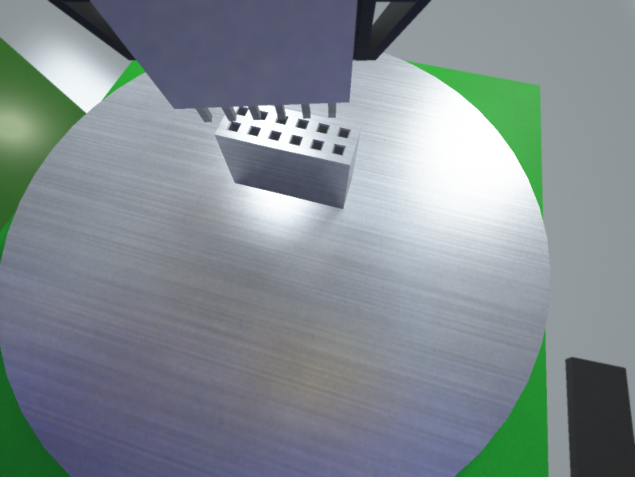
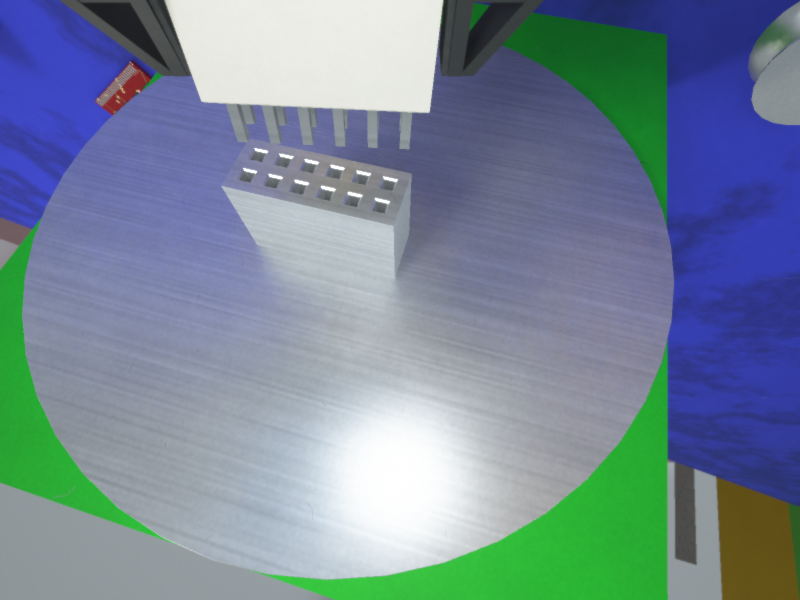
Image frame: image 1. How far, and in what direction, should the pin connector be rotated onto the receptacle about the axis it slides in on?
16 degrees clockwise

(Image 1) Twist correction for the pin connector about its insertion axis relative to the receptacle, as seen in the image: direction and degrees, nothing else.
clockwise 16°

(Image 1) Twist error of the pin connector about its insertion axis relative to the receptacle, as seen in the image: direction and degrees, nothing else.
counterclockwise 16°

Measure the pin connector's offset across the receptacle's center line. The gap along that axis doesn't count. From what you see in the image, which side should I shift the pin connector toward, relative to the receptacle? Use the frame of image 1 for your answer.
The right

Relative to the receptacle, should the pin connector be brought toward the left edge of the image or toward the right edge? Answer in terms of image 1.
It should be brought toward the right edge.

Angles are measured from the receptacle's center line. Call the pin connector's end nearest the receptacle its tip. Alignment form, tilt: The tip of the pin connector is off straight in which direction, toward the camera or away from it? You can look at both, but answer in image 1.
The tip is off straight by 10° away from the camera.

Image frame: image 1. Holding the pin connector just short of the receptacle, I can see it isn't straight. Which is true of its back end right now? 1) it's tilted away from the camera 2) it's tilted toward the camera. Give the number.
2

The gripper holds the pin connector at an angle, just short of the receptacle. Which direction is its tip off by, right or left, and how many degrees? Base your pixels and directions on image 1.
Right, 5 degrees

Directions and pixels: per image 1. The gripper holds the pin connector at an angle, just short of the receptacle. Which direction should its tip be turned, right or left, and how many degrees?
Left, 5 degrees

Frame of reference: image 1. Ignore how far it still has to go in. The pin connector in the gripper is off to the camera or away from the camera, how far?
To the camera, 1.4 mm.

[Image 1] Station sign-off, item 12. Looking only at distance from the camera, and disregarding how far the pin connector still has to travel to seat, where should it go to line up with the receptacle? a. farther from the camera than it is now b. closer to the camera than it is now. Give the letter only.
a

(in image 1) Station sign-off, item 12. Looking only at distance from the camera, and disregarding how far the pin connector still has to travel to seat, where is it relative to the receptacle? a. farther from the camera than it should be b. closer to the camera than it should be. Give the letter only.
b
